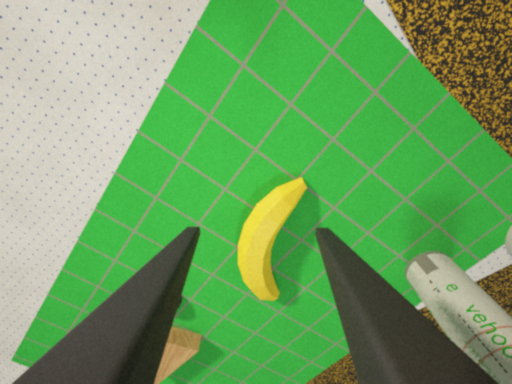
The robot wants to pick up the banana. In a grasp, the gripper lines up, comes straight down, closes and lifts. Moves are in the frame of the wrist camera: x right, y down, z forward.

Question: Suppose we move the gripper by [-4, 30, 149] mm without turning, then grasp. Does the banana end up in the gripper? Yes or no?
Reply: Yes
